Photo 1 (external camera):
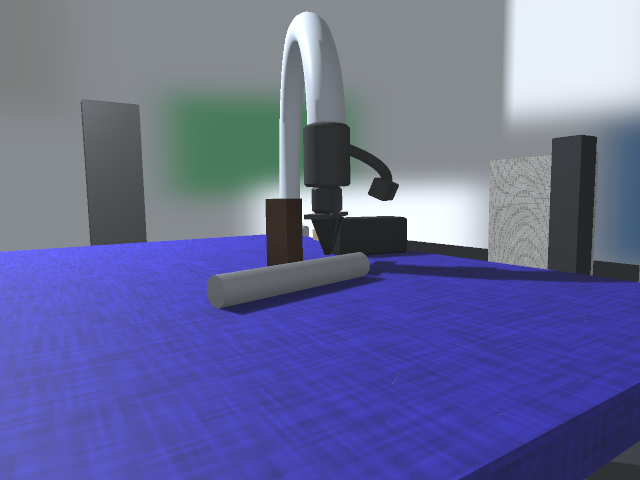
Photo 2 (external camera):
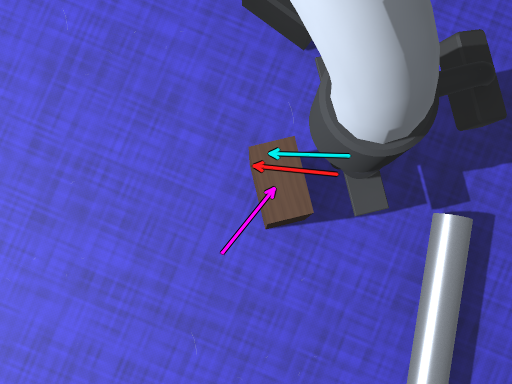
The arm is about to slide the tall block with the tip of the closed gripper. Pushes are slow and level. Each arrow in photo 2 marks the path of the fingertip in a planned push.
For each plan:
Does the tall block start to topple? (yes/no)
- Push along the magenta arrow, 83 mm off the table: yes
